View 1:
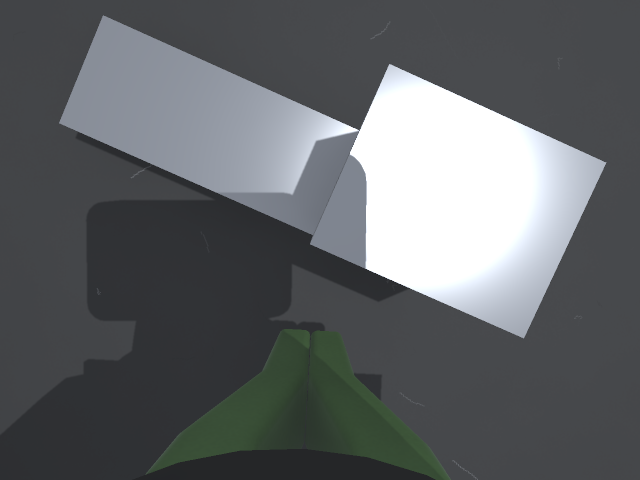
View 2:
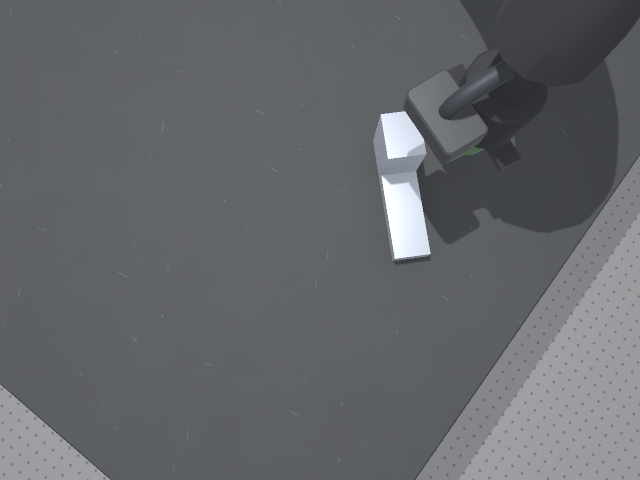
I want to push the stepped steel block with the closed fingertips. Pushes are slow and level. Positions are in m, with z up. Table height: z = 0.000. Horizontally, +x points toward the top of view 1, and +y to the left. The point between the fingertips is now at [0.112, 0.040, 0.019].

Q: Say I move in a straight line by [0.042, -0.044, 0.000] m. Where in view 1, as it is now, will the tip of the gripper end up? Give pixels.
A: [448, 230]

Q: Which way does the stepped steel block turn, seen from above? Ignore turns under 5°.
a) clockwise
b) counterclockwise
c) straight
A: b
